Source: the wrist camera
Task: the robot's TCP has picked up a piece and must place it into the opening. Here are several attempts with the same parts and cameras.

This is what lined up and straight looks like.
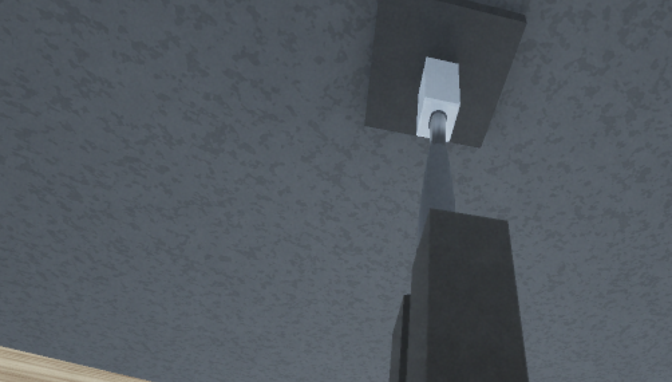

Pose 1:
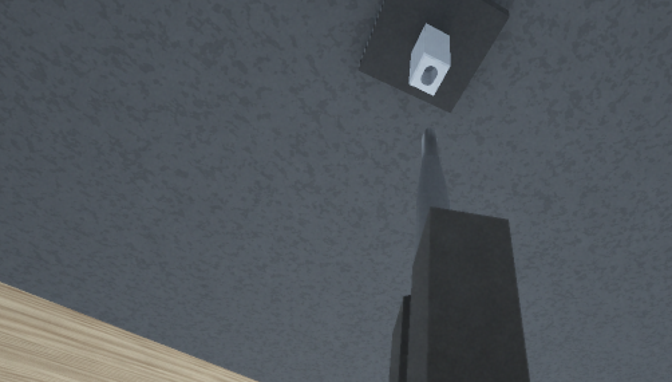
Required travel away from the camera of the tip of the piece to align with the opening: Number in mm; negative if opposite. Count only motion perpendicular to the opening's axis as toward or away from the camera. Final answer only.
+1
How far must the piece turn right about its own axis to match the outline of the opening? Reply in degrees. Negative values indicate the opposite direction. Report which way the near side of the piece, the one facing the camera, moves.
+11
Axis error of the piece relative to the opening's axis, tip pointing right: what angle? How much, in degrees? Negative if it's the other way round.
-2
